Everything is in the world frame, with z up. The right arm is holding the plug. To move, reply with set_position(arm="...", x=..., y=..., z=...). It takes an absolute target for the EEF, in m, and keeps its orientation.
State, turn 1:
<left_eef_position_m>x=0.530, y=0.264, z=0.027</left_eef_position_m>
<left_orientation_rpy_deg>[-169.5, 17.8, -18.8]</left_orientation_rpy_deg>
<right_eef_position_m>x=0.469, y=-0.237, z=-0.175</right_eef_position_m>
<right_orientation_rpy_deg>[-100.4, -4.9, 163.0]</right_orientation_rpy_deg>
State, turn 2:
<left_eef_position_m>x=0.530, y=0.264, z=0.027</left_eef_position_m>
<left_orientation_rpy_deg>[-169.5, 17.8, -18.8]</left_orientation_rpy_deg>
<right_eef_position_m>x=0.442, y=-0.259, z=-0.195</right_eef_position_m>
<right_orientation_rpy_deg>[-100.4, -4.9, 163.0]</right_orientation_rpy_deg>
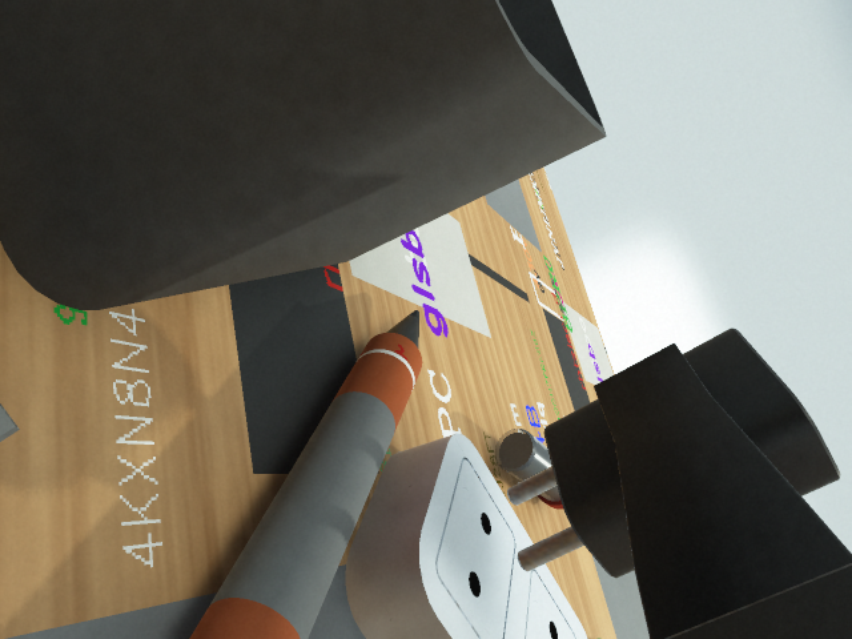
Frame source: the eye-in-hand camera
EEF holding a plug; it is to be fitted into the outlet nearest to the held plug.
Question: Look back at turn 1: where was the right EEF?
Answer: x=0.469, y=-0.237, z=-0.175
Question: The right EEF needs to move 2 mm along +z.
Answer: set_position(arm="right", x=0.442, y=-0.259, z=-0.193)
